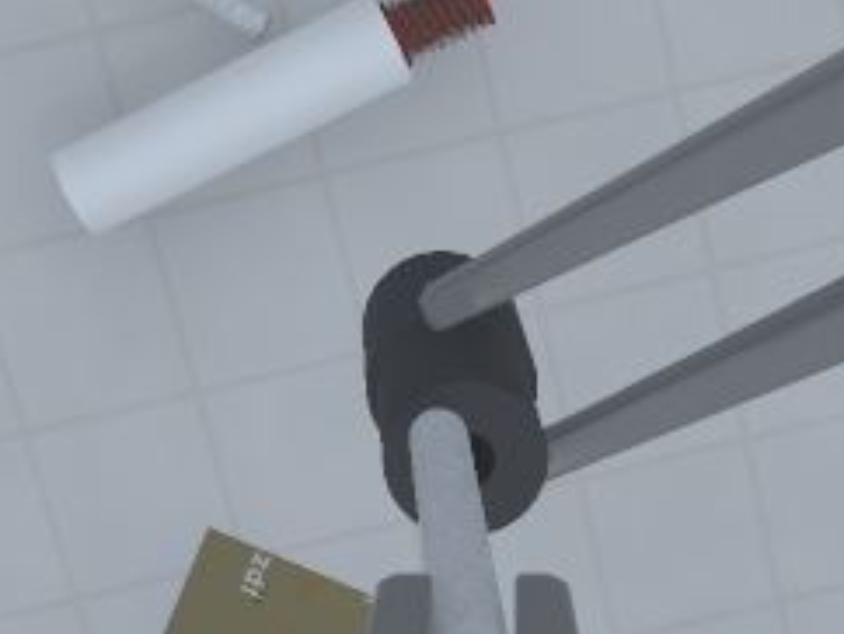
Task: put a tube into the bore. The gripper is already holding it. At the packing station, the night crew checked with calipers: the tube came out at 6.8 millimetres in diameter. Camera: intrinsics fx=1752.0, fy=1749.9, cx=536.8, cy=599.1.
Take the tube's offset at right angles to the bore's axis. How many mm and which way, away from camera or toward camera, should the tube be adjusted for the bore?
4.9 mm away from the camera.
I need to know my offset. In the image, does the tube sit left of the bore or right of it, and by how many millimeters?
Left of it, 2.7 mm
